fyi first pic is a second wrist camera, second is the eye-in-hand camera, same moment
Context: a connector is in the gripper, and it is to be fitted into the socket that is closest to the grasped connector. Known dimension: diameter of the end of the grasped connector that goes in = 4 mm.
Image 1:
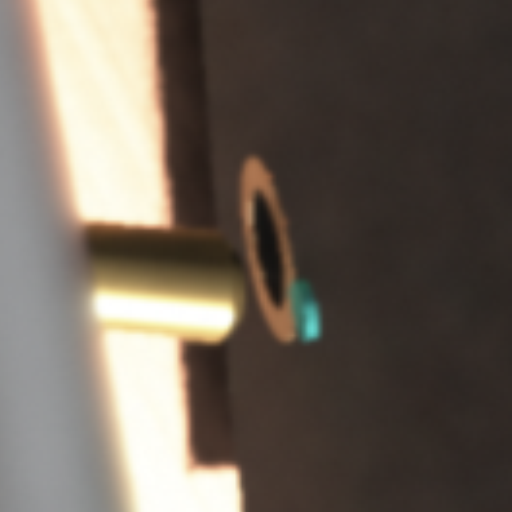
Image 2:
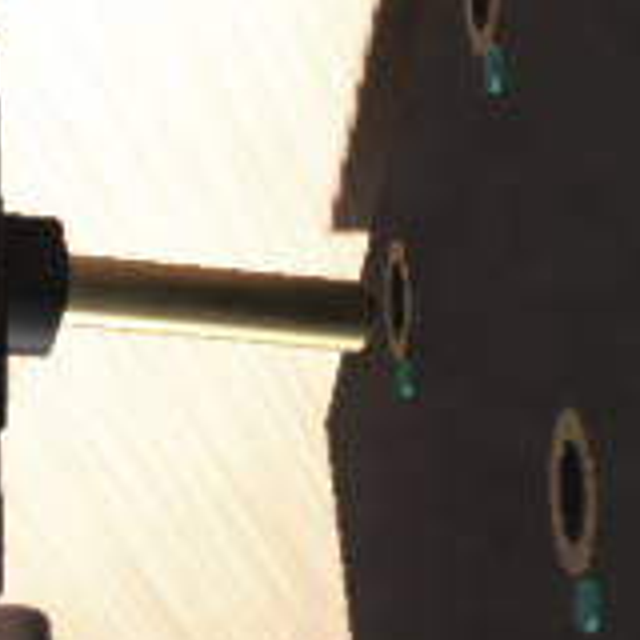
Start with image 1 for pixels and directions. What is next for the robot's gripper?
Tilt the connector's tail end 11° toward the bottom of the picture and 6° further from the camera, pivoting on its leading end. Move the connector 1.3 mm toward the top of the picture. Then guide it straight in.

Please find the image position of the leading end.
[232, 287]

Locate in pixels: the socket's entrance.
[269, 248]

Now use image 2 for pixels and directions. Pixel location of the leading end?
[367, 317]

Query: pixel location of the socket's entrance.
[397, 300]

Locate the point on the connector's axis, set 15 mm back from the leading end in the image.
[103, 292]

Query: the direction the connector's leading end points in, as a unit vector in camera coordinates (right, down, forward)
[0.99, 0.09, 0.14]

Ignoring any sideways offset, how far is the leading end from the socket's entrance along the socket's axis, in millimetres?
1.5 mm

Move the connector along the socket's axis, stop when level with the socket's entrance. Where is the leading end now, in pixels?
[395, 316]

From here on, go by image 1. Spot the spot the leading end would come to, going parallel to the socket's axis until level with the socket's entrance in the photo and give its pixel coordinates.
[273, 283]

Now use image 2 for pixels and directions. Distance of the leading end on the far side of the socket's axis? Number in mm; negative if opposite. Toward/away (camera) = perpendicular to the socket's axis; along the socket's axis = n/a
0.9
